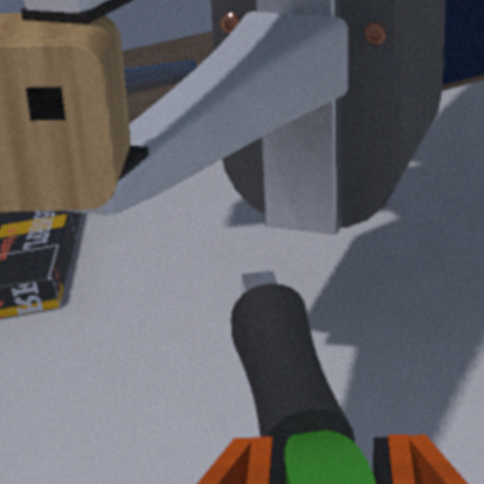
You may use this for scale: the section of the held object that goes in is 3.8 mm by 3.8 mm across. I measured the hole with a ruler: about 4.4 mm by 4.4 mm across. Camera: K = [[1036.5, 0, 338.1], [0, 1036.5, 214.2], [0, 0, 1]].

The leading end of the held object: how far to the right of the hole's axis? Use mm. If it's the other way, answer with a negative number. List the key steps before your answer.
Leading end at (257, 285), hole at (45, 103)
Gap along the axis ≈ 14.3 mm
Pushed straight in, it lands at (258, 232)
Its miss has a component of 237.8 px right
Scale that way ≈ 8.03 px/mm
Offset = 237.8 / 8.03 = 29.6 mm
Answer: 29.6
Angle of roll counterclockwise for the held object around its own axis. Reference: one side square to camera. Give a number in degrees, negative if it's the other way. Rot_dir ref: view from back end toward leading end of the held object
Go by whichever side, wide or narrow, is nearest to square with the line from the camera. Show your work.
Across its leading end, its midline runs from (241, 287) to (273, 283)
Square to the camera, that would run from (242, 290) to (273, 280)
So it's rolled about 12° clockwise
Answer: -12
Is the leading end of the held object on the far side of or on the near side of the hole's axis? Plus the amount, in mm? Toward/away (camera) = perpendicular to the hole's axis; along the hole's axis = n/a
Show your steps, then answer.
Leading end at (257, 285), hole at (45, 103)
Gap along the axis ≈ 14.3 mm
Pushed straight in, it lands at (258, 232)
Its miss has a component of 72.3 px to the far side
Scale that way ≈ 7.25 px/mm
Offset = 72.3 / 7.25 = 10.0 mm
Answer: 10.0 mm to the far side
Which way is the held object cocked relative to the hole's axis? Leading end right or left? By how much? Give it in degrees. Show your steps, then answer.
Leading end at (257, 285)
30 mm back along its center line: (304, 440)
If it were straight, that would be at (254, 443)
The difference has a component of 47.5 px right
At about 10.62 px/mm, that's 47.5 / 10.62 = 4.5 mm
Its back end leans asin(4.5 / 30) = 9° that way, so its leading end points left
Answer: 9° left
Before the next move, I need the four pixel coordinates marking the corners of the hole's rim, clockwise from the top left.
(25, 87), (61, 86), (66, 120), (30, 121)
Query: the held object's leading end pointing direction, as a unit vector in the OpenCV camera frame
[-0.21, -0.42, 0.88]
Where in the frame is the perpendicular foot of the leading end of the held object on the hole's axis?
(20, 146)
